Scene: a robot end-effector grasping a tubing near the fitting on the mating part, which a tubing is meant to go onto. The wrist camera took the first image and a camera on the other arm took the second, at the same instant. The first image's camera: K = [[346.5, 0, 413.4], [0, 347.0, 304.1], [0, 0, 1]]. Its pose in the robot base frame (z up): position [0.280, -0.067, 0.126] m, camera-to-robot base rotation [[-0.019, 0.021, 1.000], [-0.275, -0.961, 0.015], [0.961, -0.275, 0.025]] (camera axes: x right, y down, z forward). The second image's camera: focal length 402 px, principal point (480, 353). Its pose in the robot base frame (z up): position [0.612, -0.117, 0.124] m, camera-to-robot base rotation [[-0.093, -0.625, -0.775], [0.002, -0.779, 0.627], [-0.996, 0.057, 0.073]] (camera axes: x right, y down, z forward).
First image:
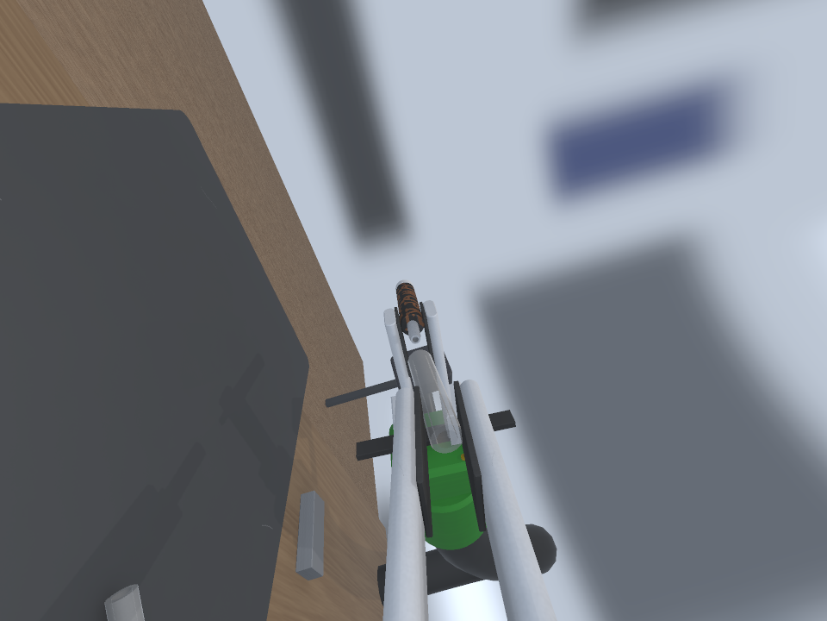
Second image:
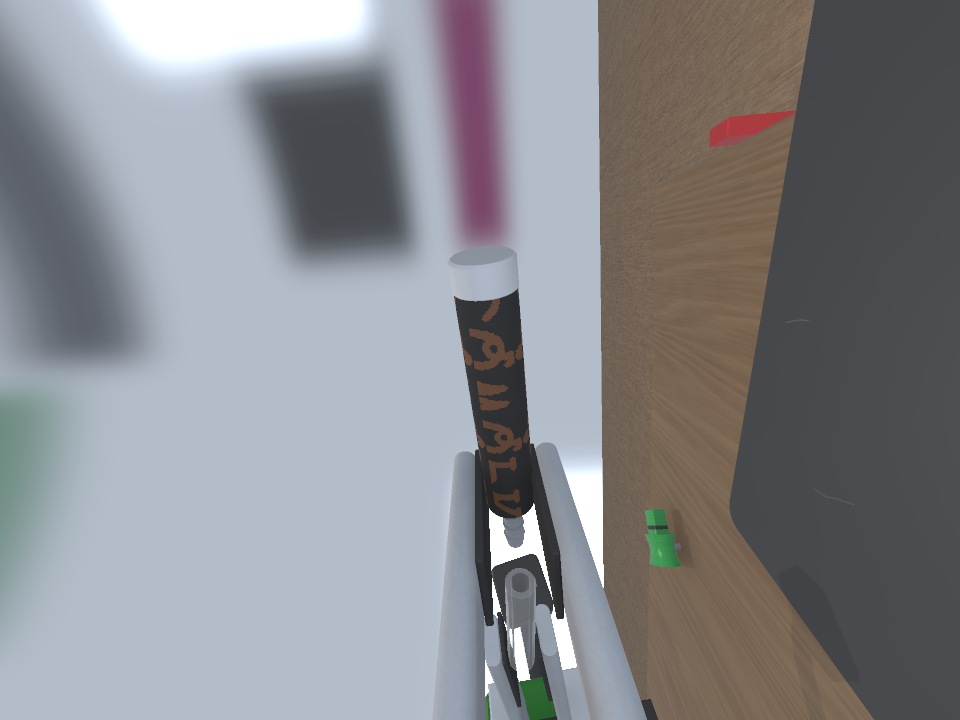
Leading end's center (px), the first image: (419, 360)
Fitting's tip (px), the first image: (415, 339)
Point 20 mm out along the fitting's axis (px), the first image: (419, 357)
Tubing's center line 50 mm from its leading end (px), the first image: (444, 431)
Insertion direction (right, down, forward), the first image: [-0.09, -0.34, 0.94]
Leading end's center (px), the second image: (520, 582)
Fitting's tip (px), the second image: (515, 540)
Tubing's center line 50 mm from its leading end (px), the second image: (521, 652)
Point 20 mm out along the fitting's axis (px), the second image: (519, 576)
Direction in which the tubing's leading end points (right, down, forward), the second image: [-0.05, -0.87, -0.49]
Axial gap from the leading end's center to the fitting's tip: 0.028 m
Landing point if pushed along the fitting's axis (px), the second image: (514, 533)
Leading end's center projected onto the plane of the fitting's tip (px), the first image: (414, 335)
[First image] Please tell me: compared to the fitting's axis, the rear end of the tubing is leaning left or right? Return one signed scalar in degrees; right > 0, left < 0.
3.7
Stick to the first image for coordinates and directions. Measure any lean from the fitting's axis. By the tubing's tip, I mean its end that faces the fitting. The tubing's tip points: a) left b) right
a
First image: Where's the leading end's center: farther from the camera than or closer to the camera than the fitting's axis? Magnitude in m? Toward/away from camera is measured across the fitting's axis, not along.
Closer, 0.003 m
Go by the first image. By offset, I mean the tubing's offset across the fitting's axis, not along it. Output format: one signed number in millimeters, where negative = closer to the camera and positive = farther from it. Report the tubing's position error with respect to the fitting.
-3
